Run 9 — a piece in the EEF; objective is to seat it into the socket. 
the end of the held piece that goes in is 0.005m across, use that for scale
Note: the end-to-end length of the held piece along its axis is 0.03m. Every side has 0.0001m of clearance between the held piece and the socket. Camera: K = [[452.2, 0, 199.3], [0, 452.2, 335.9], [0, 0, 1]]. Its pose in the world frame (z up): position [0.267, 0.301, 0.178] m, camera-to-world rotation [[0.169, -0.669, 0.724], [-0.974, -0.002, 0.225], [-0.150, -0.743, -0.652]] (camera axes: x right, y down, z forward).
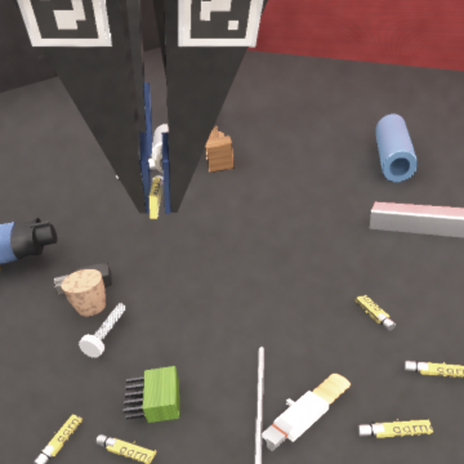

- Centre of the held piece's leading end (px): (158, 182)
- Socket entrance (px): (165, 163)
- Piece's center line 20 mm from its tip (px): (155, 197)
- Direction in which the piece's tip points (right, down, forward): [-0.02, -0.55, 0.83]
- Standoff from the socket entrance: 20.4 mm
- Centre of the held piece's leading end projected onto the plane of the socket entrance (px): (160, 163)
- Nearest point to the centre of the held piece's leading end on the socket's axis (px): (164, 181)
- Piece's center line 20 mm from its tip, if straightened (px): (157, 204)
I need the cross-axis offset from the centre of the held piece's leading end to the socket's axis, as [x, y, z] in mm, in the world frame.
[0.5, -2.1, -0.3]
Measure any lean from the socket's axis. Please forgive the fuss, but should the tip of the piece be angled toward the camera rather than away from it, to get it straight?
Yes
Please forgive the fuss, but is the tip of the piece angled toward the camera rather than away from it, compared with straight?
No
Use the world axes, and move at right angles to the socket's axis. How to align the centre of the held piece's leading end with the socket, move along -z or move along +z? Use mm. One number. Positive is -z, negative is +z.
0.3
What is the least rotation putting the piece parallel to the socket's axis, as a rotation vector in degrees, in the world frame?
[1, -6, 1]
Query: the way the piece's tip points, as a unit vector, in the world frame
[0.97, 0.20, -0.13]
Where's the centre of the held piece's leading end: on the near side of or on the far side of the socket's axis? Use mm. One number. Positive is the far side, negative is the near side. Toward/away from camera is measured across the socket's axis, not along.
0.3
